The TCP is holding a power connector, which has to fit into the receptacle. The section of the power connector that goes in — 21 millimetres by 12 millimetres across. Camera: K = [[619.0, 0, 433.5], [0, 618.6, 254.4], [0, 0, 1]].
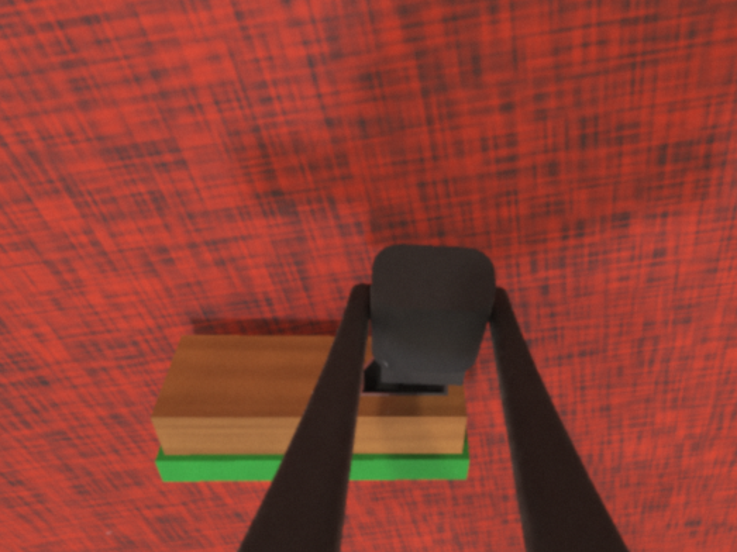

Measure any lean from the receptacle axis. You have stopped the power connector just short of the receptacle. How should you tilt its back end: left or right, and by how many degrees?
Left, 2°
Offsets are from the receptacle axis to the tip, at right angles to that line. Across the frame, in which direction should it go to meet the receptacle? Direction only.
left
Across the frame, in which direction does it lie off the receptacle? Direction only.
right
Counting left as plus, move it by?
4.7 mm
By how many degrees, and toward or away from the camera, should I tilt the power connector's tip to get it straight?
15 degrees, toward the camera.
